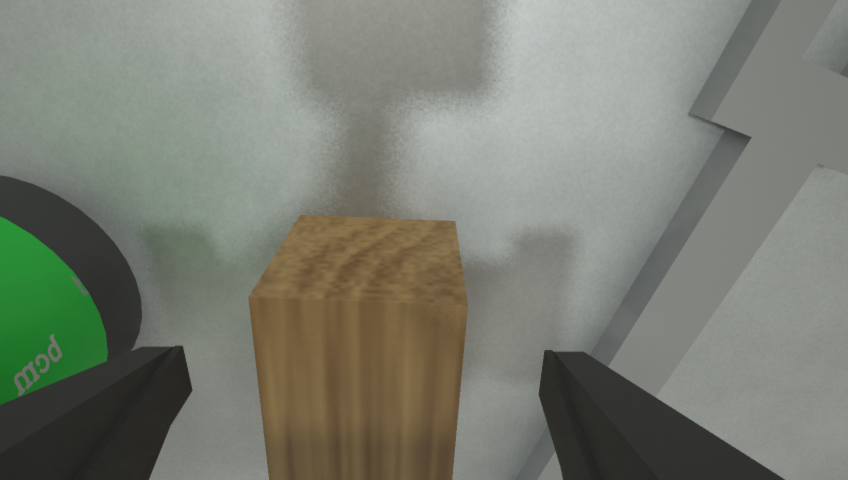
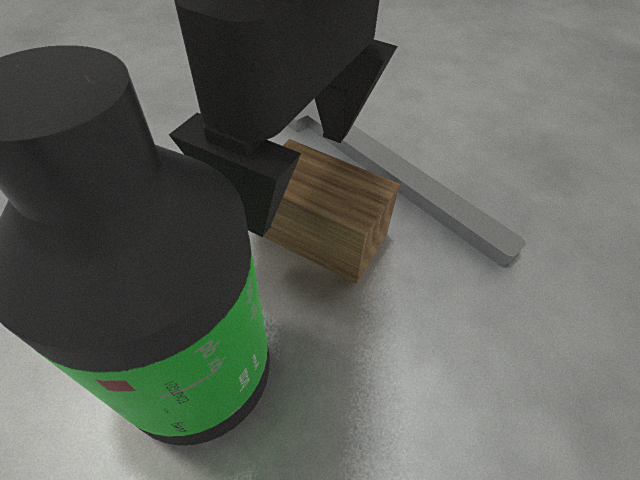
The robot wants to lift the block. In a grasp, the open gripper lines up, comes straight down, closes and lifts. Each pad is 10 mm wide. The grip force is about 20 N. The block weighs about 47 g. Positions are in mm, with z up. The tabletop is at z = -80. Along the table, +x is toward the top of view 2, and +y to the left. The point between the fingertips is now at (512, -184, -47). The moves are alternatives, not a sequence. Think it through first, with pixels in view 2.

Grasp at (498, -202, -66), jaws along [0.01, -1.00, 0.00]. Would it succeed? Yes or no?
Open fingertips: (269, 225) and (401, 227)
Their height above the table: 14 mm
Way in: a finger hits the block at (263, 188).
Answer: No

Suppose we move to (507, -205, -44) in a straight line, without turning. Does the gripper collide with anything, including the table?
Path of the gripper's tip: (299, 177) to (345, 180)
Height above the table: 33 mm to 36 mm
Nothing is in the way.
Answer: No

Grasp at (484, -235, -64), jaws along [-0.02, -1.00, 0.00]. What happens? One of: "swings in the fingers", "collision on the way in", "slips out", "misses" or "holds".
Open fingertips: (339, 246) and (476, 251)
Their height above the table: 16 mm
Way in: a finger hits the block at (339, 208).
Answer: collision on the way in
